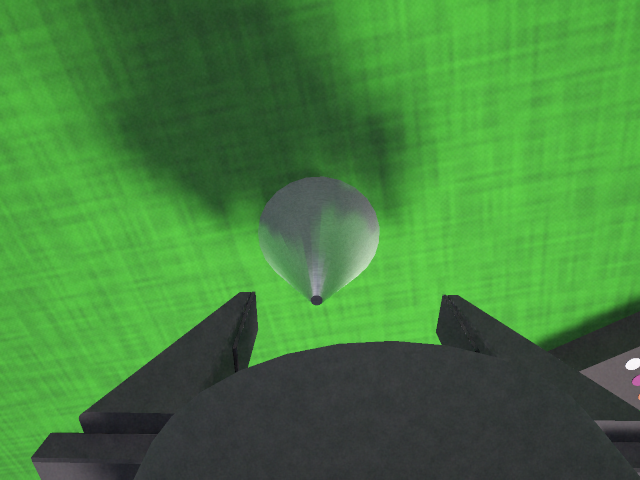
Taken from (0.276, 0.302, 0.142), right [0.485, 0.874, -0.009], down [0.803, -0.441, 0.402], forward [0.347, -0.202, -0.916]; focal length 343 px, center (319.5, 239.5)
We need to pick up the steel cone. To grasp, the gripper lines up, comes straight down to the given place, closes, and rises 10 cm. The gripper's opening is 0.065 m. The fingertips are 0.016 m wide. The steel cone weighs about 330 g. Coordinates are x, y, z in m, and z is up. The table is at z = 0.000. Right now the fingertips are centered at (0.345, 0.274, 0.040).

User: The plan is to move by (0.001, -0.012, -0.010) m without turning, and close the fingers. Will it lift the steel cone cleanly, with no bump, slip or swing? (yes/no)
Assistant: no

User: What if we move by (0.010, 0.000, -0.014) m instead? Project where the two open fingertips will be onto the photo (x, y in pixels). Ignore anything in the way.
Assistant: (277, 309) and (437, 312)

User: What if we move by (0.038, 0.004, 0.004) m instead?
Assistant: (319, 385) and (488, 388)

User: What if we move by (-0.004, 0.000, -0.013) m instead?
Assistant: (257, 284) and (425, 286)

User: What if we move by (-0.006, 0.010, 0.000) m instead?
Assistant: (271, 286) and (459, 289)

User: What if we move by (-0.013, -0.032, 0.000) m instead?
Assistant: (162, 319) and (341, 321)

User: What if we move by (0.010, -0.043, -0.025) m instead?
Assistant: (201, 332) and (342, 334)

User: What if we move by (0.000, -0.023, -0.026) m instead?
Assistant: (223, 297) and (371, 299)
